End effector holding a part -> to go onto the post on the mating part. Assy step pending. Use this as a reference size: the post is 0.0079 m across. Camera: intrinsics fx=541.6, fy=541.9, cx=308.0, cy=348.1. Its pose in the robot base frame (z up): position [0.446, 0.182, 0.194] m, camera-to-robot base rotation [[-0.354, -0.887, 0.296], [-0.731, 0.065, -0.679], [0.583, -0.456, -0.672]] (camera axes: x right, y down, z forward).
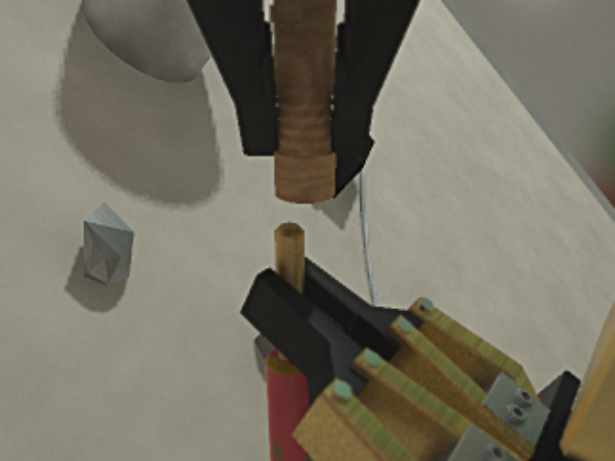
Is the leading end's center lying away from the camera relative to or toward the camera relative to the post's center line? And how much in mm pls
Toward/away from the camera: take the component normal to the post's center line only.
Away, 10 mm
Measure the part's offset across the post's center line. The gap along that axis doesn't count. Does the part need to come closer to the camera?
Yes.
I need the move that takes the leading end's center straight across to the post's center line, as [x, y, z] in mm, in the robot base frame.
[-6.2, 9.2, 1.0]
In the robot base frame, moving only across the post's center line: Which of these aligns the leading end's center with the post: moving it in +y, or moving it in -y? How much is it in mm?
+y, 9 mm
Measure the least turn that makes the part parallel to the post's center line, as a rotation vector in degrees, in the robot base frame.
[0, 0, 0]
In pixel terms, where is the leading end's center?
(304, 194)
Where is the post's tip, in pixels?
(289, 225)
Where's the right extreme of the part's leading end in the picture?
(334, 194)
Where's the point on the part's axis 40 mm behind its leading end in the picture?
(304, 23)
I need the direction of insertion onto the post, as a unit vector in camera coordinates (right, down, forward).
[-0.01, 0.84, 0.54]
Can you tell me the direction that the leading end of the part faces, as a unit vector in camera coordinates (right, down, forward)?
[0.00, 0.84, 0.54]
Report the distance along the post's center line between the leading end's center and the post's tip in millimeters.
5 mm
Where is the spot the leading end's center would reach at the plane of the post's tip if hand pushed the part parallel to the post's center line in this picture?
(304, 212)
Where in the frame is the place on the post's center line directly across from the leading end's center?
(289, 207)
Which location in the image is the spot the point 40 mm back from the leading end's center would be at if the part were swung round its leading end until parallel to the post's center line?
(305, 23)
